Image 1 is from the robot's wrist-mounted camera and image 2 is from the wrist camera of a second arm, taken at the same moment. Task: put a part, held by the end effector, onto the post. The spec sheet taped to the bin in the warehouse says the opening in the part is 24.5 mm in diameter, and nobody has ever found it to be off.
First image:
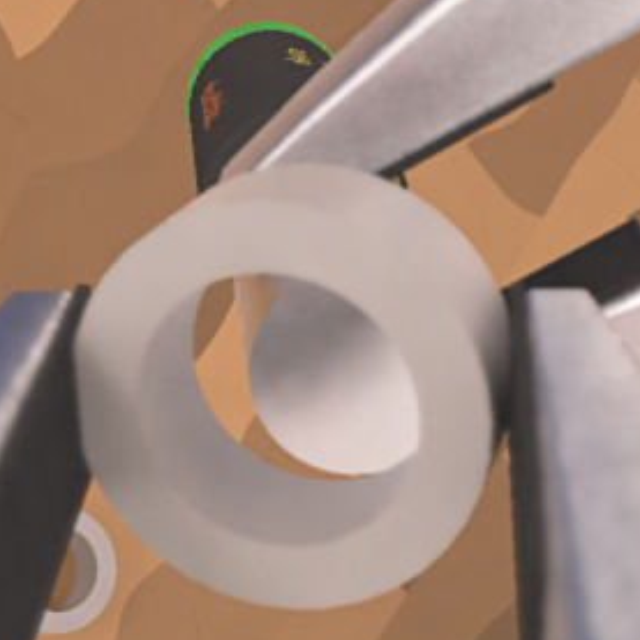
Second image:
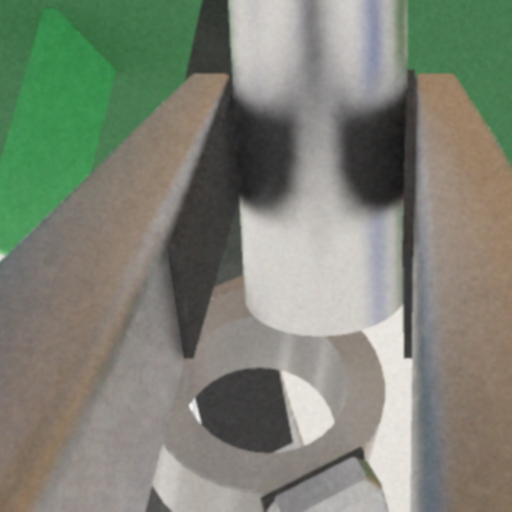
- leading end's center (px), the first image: [320, 357]
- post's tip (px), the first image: [363, 369]
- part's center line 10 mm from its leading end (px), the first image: [288, 397]
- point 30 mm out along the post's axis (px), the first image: [407, 492]
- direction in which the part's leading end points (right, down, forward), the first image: [0.20, -0.31, 0.93]
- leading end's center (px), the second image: [268, 379]
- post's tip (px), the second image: [326, 290]
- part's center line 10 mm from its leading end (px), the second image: [261, 418]
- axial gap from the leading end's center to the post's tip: 16.1 mm
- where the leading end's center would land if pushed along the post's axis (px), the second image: [263, 286]
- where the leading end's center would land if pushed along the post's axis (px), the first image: [304, 303]
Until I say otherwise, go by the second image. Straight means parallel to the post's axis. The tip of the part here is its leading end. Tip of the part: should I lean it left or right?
Left.
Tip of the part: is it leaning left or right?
Right.
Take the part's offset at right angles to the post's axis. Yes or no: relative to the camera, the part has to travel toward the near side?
Yes
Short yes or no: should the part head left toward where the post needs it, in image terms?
No
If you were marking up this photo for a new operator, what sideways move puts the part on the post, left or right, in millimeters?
Right, 9.2 mm
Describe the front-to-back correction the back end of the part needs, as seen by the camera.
Leaning toward the camera
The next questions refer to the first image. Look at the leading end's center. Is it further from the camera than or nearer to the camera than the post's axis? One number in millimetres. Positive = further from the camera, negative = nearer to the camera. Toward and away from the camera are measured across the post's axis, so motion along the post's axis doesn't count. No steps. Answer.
-8.8
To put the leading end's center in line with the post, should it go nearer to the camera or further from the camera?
further
